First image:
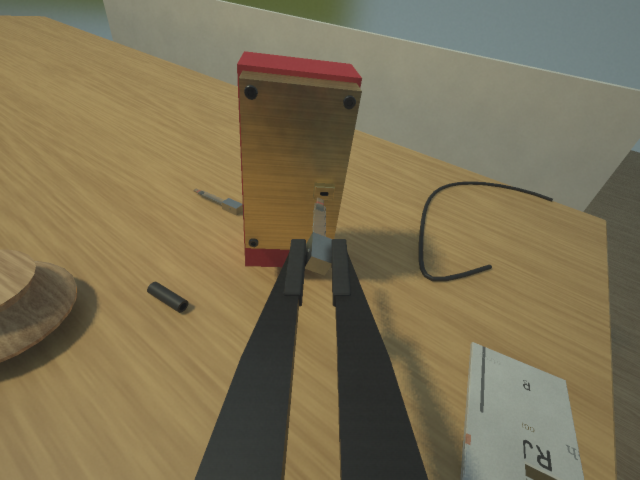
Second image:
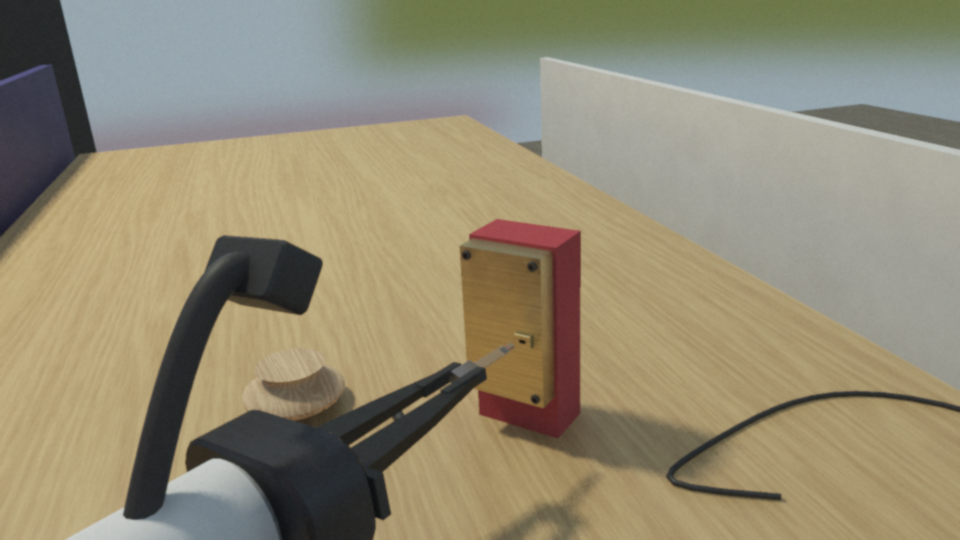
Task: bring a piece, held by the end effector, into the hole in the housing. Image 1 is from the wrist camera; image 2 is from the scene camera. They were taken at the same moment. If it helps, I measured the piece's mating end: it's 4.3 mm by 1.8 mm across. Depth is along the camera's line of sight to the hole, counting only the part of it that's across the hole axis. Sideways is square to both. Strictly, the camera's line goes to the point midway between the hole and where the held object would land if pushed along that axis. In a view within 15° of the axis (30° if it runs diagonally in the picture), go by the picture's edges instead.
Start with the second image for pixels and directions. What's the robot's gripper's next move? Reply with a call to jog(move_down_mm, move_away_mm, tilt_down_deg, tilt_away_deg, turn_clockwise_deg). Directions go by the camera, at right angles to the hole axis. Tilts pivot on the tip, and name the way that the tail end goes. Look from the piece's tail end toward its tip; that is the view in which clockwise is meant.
jog(2.6, -1.9, 5, -3, -18)
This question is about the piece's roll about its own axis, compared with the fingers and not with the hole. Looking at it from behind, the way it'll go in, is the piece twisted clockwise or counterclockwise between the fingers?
clockwise
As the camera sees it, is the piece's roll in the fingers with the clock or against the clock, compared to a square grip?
with the clock
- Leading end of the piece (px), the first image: [320, 199]
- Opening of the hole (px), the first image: [324, 193]
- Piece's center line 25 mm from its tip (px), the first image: [319, 225]
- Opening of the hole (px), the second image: [522, 341]
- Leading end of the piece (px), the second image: [512, 345]
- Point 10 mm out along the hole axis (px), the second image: [514, 348]
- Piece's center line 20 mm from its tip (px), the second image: [492, 357]
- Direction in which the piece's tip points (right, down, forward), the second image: [0.61, -0.30, 0.73]
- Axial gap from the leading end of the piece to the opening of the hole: 8 mm
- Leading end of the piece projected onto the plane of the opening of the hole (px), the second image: [517, 340]
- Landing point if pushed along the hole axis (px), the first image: [319, 192]
